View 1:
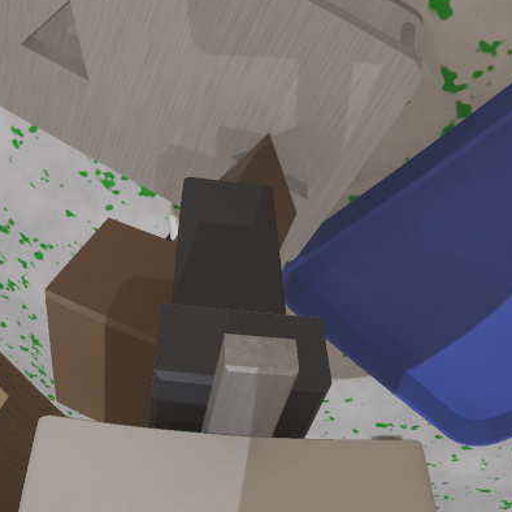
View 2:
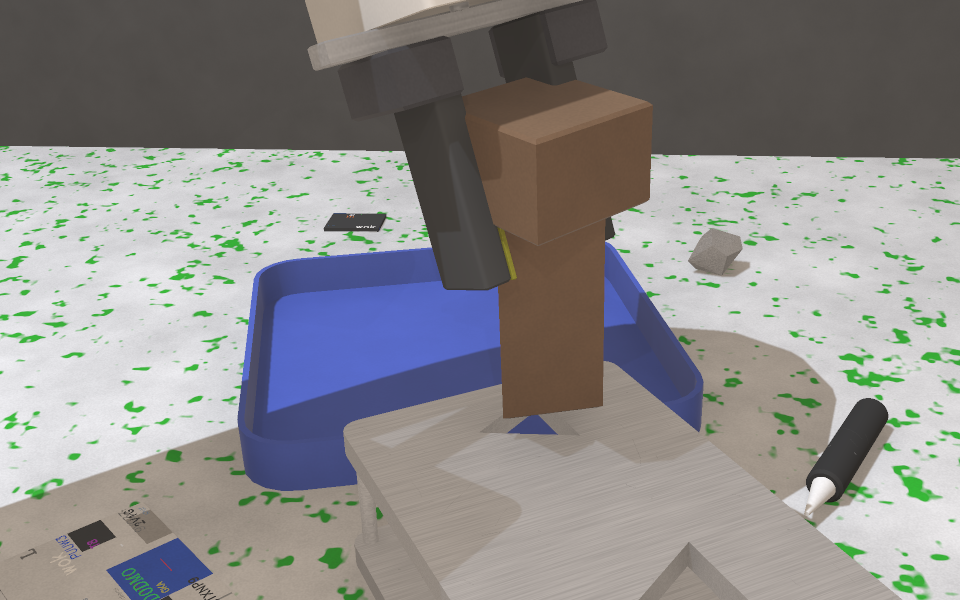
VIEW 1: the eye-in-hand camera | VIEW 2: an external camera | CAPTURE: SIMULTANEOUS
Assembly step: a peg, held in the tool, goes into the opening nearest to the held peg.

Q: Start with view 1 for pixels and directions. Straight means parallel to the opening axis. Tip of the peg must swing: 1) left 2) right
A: 1
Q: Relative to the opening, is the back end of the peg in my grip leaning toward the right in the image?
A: No
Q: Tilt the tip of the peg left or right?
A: Left
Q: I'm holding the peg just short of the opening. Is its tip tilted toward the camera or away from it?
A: Away from the camera.
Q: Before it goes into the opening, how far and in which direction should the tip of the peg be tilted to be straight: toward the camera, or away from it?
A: 2.4° toward the camera
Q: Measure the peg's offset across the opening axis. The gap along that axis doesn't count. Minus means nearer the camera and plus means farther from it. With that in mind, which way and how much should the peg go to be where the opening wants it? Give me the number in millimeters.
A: -3.4 mm
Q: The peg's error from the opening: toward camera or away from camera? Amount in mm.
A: Away from camera, 3.4 mm.
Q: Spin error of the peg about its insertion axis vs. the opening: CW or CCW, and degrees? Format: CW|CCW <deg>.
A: CCW 14.9
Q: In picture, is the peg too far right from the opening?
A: No
